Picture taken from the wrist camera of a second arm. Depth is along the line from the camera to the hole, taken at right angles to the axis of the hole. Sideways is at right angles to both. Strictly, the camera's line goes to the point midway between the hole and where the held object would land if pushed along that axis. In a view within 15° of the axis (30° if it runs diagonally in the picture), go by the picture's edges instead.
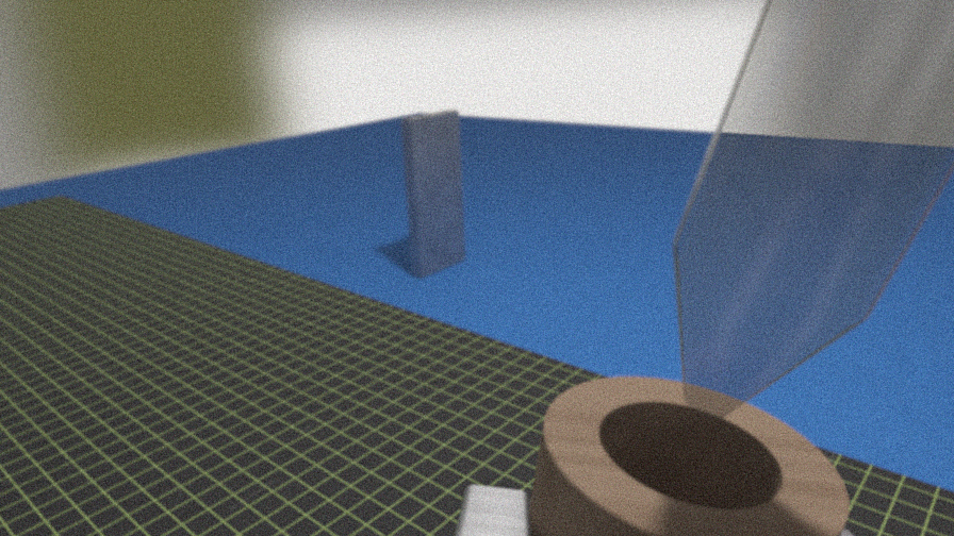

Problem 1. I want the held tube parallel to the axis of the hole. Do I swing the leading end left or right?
Right
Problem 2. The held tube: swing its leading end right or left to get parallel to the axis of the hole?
Right
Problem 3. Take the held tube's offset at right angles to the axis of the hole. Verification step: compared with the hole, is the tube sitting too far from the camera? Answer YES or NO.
YES
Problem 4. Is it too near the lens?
No
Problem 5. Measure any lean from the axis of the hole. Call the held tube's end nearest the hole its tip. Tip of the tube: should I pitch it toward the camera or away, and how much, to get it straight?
Toward, 5°
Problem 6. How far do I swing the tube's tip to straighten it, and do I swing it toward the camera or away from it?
5°, toward the camera
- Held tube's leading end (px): (705, 404)
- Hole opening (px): (687, 449)
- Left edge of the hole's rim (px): (601, 421)
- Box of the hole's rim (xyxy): [598, 401, 782, 509]
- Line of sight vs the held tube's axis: 58°
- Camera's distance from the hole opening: 8.2 cm
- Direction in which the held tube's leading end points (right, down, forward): [-0.18, 0.86, 0.48]
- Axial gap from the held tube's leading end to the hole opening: 5.1 mm
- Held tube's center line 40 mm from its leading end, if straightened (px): (808, 15)
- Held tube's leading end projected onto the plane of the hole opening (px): (694, 443)
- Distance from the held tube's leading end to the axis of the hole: 1.8 mm
